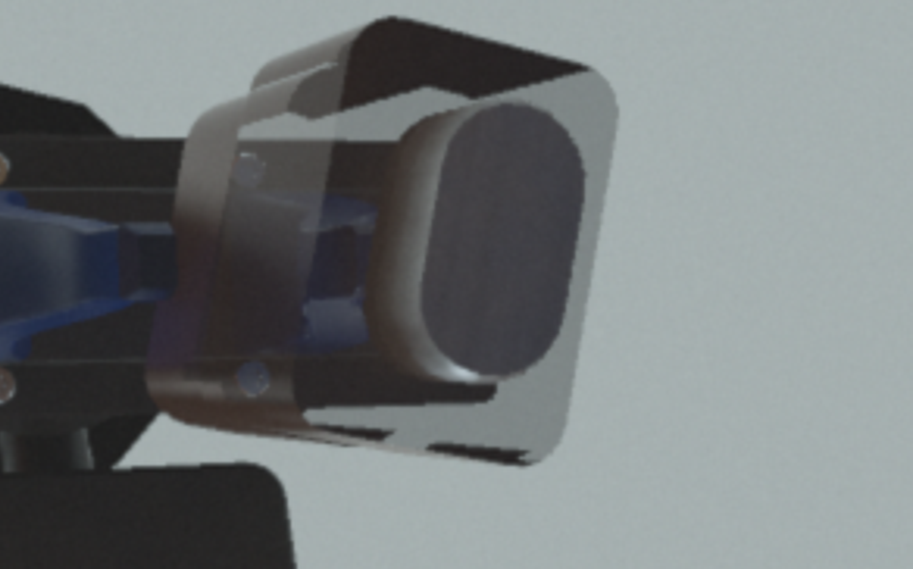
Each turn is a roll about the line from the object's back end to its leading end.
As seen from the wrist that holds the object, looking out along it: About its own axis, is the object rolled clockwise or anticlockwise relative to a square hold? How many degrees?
12 deg anticlockwise

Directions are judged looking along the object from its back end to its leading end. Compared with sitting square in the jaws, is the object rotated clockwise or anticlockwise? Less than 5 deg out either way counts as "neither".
anticlockwise

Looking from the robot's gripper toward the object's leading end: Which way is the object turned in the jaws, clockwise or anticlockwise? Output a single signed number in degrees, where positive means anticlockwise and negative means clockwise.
12

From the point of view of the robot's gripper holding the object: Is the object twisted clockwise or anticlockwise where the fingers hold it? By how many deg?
12 deg anticlockwise
